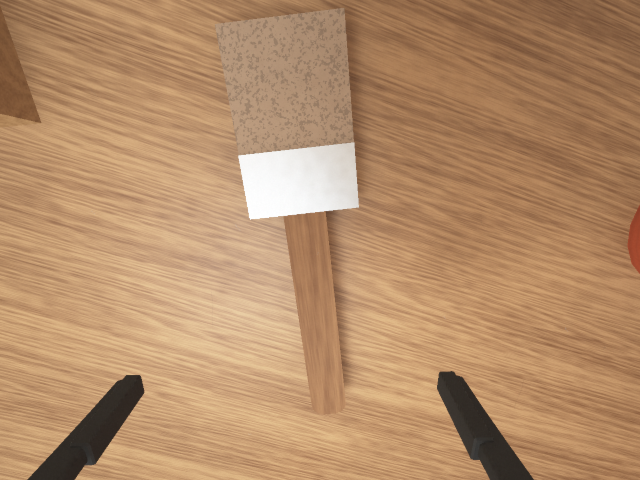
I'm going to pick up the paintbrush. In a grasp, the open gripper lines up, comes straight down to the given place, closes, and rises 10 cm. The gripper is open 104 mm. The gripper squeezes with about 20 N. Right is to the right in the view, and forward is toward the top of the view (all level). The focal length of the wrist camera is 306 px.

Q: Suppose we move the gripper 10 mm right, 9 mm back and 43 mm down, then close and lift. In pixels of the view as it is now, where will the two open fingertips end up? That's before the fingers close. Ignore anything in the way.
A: (213, 331) and (422, 329)

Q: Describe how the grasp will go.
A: It's held firmly, and lifts cleanly.
